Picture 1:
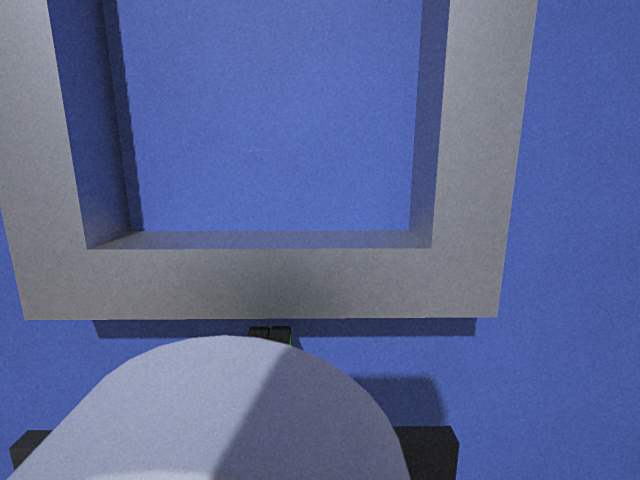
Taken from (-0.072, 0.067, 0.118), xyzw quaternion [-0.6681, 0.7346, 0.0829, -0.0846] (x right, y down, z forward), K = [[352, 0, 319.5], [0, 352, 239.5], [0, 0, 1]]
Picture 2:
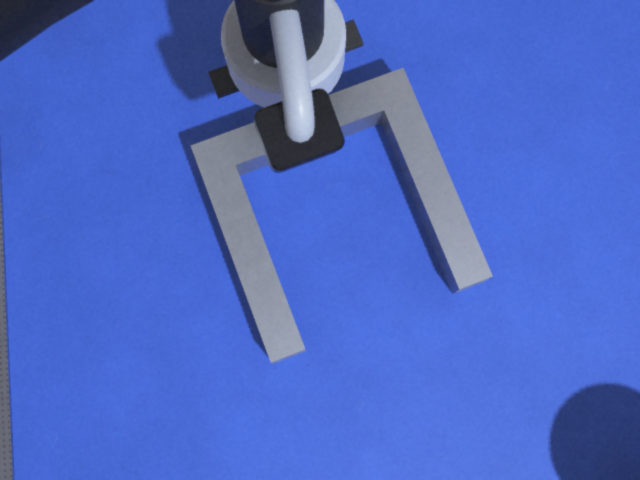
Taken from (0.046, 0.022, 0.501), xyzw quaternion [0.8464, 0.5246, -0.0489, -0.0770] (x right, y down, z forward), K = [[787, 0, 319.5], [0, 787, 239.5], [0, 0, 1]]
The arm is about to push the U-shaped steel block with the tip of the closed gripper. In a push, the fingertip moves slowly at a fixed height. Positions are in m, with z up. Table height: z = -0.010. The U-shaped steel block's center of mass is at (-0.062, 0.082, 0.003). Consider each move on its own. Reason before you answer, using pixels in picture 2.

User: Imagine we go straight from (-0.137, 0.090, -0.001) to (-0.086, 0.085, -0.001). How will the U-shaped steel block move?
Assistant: Center of mass: (329, 191)
Path: (289, 92) to (317, 160)
The line of the push goes through the center of mass.
That leaves almost no lever to turn it.
Answer: It slides along with almost no turn.

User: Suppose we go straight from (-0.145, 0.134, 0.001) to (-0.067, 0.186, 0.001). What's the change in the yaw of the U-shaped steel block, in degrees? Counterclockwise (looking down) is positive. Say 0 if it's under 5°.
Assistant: Center of mass: (329, 191)
Path: (343, 52) to (466, 119)
Looking along the push, its line passes 0.089 m left of the center of mass.
Pushing on the left turns it clockwise.
Answer: -18

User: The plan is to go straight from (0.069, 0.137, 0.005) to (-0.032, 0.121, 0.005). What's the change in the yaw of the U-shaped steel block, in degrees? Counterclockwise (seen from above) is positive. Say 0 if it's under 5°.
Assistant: Center of mass: (329, 191)
Path: (501, 335) to (404, 206)
Looking along the push, its line passes 0.033 m right of the center of mass.
Pushing on the right turns it counterclockwise.
Answer: 11

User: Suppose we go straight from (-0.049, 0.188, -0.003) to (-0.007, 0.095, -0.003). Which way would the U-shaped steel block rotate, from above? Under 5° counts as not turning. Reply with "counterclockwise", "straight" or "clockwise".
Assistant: Center of mass: (329, 191)
Path: (481, 142) to (385, 260)
Looking along the push, its line passes 0.056 m left of the center of mass.
Pushing on the left turns it clockwise.
Answer: clockwise

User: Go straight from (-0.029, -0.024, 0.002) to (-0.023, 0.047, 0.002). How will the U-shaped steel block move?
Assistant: Center of mass: (329, 191)
Path: (203, 310) to (307, 270)
Looking along the push, its line passes 0.043 m right of the center of mass.
Pushing on the right turns it counterclockwise.
Answer: It slides, and turns counterclockwise by about 15° (seen from above).

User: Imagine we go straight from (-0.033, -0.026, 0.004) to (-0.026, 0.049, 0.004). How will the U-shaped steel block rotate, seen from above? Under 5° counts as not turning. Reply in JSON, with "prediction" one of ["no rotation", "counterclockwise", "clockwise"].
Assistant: Center of mass: (329, 191)
Path: (197, 306) to (309, 264)
Looking along the push, its line passes 0.040 m right of the center of mass.
Pushing on the right turns it counterclockwise.
Answer: {"prediction": "counterclockwise"}
